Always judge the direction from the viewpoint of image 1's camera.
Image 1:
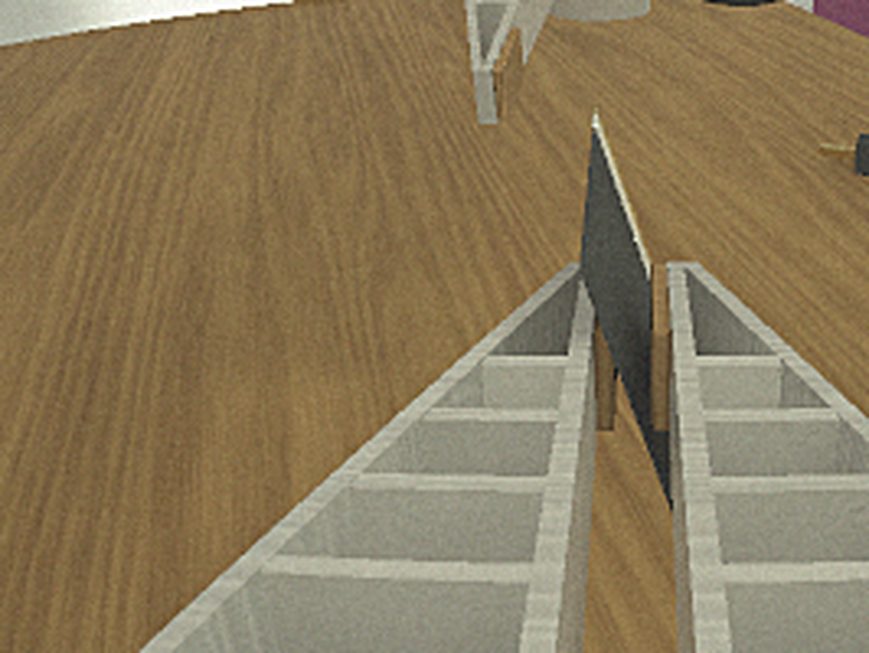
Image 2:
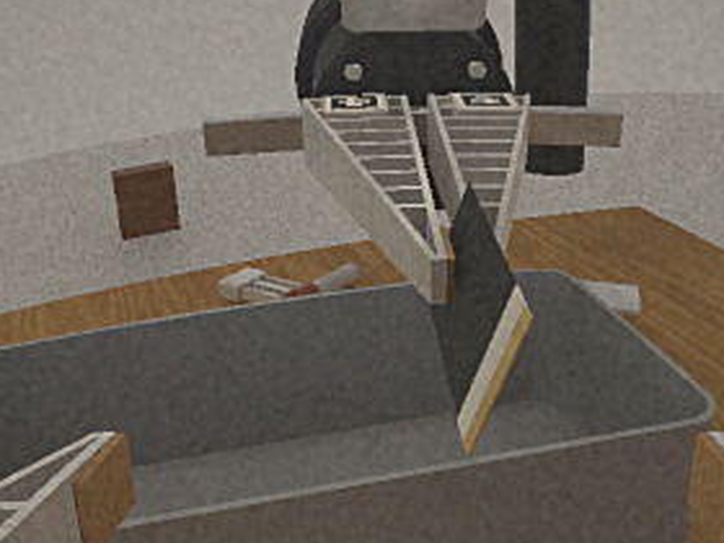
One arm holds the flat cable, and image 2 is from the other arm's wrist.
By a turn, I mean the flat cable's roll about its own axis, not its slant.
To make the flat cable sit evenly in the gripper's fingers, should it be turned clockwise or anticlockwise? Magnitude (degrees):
18° clockwise
